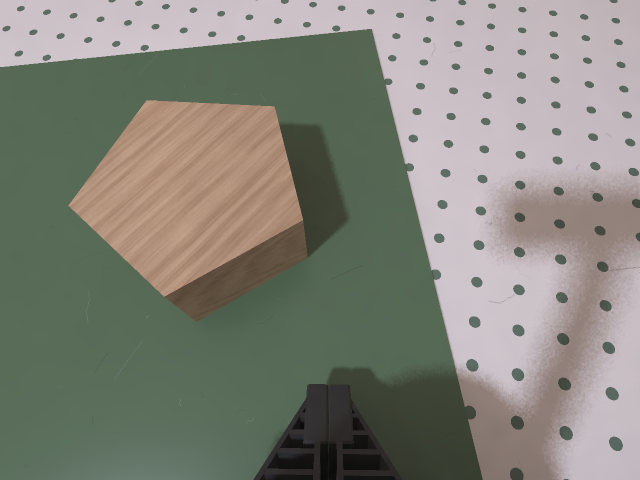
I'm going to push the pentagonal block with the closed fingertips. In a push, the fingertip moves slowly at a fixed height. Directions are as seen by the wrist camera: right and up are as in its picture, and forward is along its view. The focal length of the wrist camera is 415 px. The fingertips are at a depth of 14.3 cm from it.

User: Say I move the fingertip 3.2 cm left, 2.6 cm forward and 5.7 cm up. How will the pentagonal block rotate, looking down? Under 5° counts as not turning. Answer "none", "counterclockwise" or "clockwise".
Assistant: counterclockwise

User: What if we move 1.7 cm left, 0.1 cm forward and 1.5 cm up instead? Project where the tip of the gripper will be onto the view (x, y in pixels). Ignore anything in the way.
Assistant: [279, 359]

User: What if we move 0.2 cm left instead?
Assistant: [322, 402]
